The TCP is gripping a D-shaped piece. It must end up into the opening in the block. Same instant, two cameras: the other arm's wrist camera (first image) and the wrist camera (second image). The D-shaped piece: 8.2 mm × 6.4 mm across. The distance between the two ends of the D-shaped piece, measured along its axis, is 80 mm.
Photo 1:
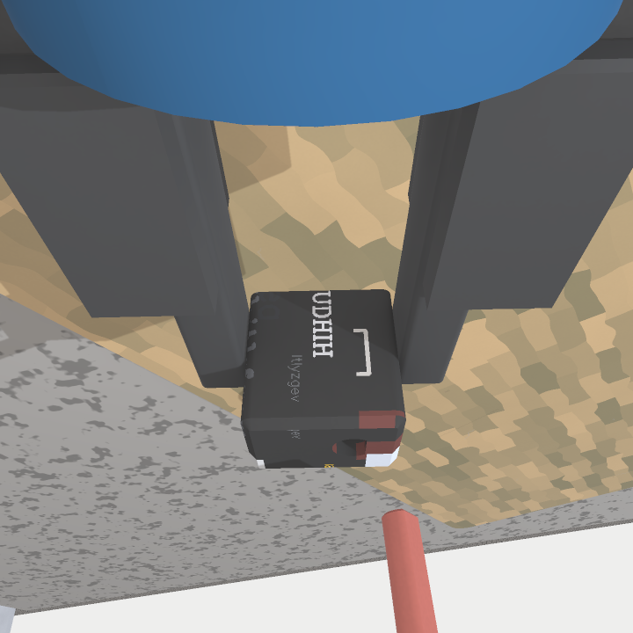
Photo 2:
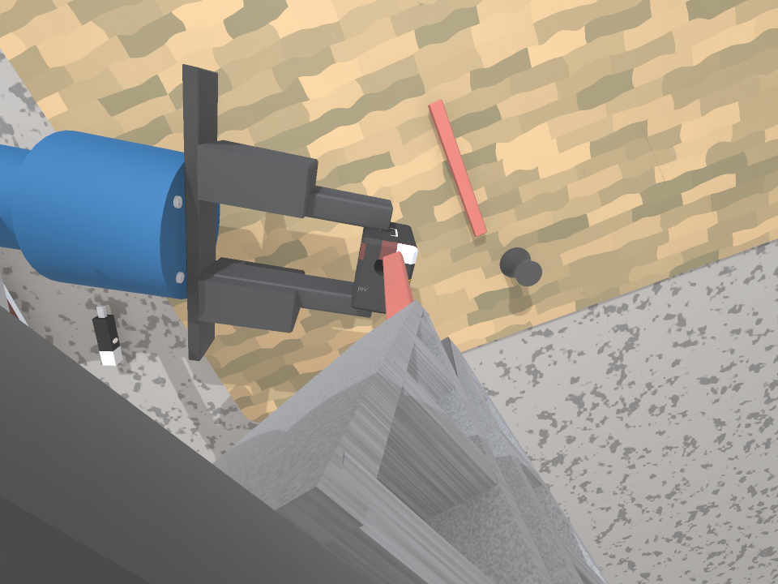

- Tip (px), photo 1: x=400, y=514
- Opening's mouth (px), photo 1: x=352, y=447
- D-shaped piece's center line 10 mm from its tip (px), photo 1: x=408, y=565
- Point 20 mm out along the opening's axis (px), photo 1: x=358, y=542
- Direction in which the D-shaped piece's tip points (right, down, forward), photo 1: [-0.06, -0.79, 0.61]
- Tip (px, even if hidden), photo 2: x=393, y=259
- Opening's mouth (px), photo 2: x=384, y=266
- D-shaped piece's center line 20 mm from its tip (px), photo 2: x=395, y=276
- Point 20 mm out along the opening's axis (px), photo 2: x=385, y=285
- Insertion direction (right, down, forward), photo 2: [-0.04, -0.42, 0.91]
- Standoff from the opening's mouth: 14 mm
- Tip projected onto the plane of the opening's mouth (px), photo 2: x=391, y=247
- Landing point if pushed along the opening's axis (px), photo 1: x=393, y=449
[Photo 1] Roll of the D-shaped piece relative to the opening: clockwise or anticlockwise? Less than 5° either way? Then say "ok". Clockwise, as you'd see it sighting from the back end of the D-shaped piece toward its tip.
Anticlockwise
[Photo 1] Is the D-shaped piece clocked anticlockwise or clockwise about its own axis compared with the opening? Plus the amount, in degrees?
32° anticlockwise
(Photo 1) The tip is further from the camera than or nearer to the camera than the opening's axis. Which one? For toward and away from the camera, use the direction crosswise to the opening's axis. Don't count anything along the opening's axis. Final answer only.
Further
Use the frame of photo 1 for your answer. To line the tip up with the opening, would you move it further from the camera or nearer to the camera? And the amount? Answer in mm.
2 mm nearer
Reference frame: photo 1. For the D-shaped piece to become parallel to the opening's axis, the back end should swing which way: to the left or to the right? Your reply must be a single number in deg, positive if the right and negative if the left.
-3
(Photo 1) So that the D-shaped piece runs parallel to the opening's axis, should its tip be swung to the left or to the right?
Right
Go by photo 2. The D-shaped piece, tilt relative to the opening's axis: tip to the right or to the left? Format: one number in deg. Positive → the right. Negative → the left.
-1
